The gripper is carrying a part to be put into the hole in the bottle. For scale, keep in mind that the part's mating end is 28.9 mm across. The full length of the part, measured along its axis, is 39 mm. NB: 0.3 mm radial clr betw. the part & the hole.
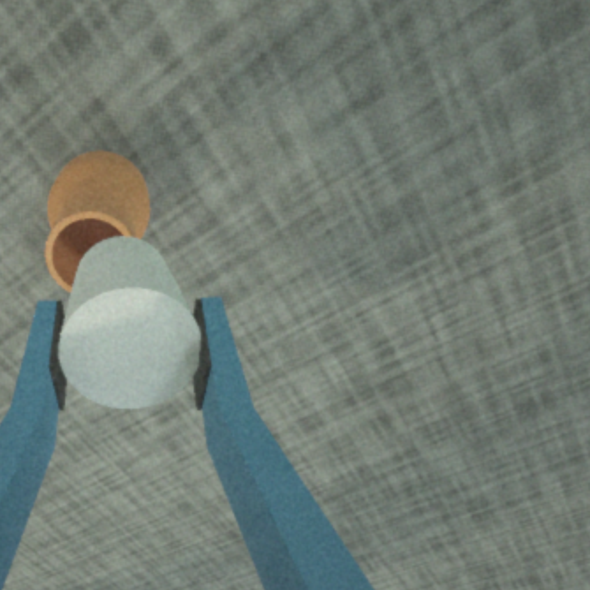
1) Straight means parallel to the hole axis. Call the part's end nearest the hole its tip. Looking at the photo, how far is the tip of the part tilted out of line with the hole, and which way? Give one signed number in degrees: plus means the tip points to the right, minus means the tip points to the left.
-3°
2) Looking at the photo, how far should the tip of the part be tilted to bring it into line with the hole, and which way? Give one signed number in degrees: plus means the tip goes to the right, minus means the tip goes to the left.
3°
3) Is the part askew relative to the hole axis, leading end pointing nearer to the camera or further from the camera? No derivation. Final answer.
further
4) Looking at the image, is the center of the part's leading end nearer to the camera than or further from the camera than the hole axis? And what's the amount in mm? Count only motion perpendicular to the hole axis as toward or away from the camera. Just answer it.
nearer, 9.9 mm
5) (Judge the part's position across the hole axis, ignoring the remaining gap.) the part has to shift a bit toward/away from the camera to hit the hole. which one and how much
away, 9.9 mm
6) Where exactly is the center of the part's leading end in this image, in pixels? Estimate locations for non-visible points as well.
(121, 280)
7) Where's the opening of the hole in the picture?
(90, 257)
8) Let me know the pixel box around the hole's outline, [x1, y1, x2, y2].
[51, 218, 130, 292]
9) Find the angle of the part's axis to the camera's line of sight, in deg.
24 deg
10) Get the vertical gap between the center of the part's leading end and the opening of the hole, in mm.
39.1 mm
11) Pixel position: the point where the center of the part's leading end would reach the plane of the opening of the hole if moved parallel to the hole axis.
(122, 234)
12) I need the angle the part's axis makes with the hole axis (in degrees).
3 deg
